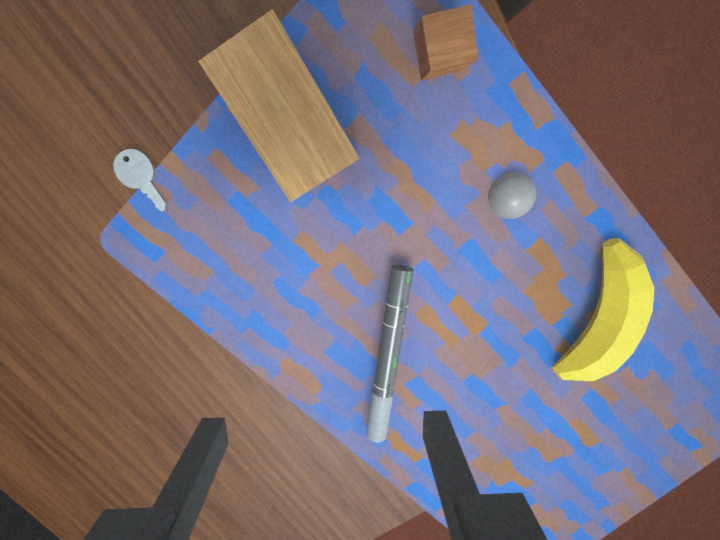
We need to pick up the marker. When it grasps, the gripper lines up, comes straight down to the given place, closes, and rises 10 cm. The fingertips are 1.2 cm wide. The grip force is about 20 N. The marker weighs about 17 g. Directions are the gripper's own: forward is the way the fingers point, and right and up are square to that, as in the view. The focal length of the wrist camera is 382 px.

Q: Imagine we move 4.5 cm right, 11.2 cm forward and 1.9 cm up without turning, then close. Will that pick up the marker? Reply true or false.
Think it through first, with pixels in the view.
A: Open fingertips: [340, 291] and [457, 289]
Their height above the table: 2.2 cm
Way in: clear.
Between the pads: nothing. They close 0.6 cm short of it.
Answer: false

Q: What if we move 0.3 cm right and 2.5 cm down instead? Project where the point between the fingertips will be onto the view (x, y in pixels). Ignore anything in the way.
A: [335, 476]

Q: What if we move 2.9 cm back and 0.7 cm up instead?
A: [320, 467]

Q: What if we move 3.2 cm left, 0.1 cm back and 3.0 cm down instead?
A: [250, 490]

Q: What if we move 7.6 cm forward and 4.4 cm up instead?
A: [329, 269]

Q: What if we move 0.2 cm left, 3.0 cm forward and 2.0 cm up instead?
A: [323, 347]

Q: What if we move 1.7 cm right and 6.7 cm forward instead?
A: [360, 347]

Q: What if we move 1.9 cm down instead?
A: [327, 464]

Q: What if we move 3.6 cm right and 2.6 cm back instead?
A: [426, 474]
